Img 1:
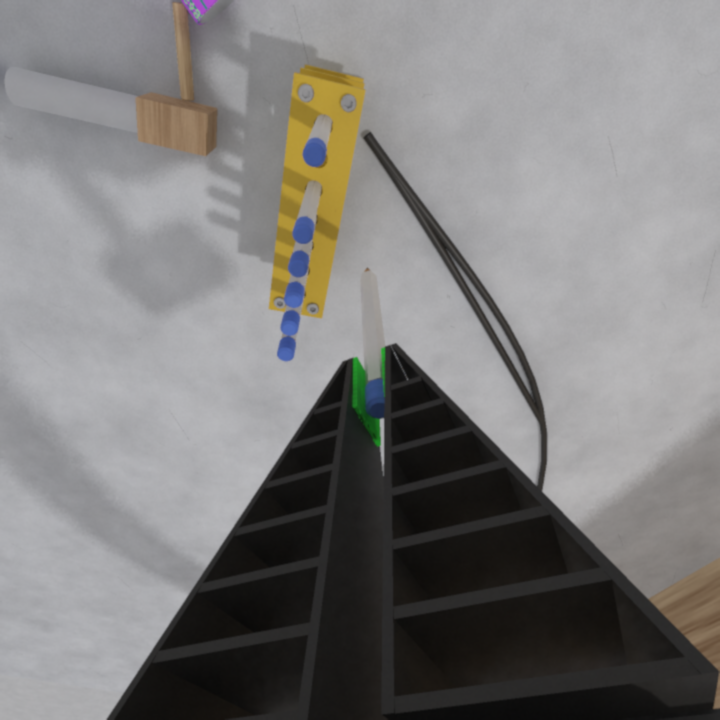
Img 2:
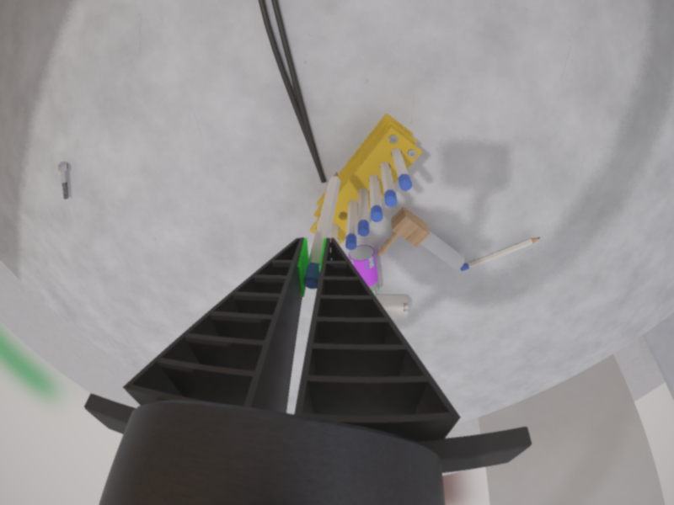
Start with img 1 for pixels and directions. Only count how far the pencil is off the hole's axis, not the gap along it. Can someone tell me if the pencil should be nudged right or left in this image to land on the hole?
It should be nudged left.
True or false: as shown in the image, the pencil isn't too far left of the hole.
True
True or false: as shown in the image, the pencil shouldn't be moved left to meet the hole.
False
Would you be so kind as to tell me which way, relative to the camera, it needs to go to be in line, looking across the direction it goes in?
Toward the camera
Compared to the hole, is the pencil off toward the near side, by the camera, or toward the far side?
Toward the far side, 38.3 mm.
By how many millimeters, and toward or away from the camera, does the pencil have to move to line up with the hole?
38.3 mm toward the camera.
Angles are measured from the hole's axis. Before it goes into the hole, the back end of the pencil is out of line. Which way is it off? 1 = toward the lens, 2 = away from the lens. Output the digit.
1
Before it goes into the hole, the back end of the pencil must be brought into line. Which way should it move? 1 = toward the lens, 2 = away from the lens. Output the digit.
2
